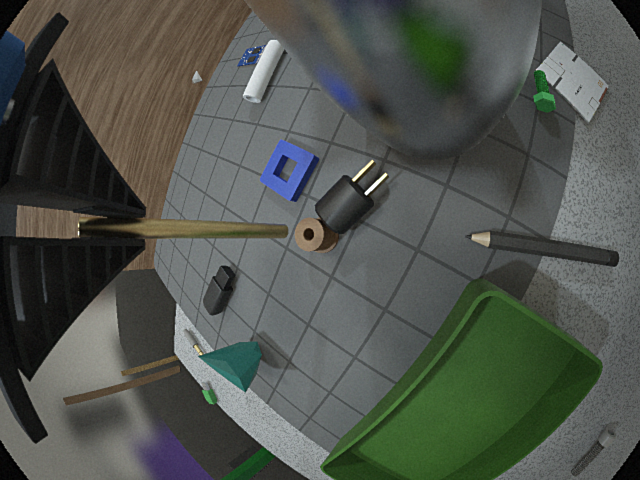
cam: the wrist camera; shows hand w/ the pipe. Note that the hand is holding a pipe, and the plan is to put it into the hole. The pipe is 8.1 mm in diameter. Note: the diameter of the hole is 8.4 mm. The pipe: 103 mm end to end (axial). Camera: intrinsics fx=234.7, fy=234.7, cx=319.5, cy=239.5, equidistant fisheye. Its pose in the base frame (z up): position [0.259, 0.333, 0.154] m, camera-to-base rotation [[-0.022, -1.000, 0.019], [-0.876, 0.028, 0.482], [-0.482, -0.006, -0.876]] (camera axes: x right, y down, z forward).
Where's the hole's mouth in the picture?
(308, 234)
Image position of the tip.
(283, 231)
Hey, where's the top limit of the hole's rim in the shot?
(308, 228)
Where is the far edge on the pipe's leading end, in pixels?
(279, 230)
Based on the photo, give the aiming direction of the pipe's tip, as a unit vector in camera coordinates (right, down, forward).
[0.64, -0.01, 0.77]
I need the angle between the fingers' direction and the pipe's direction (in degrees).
40°
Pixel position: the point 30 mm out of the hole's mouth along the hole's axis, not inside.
(280, 233)
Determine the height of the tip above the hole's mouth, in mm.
28 mm
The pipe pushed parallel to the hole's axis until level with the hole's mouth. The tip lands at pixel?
(309, 232)
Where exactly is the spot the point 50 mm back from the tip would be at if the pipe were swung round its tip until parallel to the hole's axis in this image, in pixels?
(209, 227)
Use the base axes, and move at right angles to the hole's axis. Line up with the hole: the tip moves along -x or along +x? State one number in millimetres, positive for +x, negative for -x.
-1
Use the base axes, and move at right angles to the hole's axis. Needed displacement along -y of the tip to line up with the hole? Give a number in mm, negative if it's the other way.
-1
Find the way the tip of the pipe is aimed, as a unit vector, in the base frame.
[0.01, -0.19, -0.98]
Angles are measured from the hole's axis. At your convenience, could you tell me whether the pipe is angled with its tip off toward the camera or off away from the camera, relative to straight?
Toward
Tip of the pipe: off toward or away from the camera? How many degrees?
Toward, 11°
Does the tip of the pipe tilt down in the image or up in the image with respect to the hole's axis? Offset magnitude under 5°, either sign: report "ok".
ok
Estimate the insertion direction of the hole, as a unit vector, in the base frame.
[0.00, 0.00, -1.00]
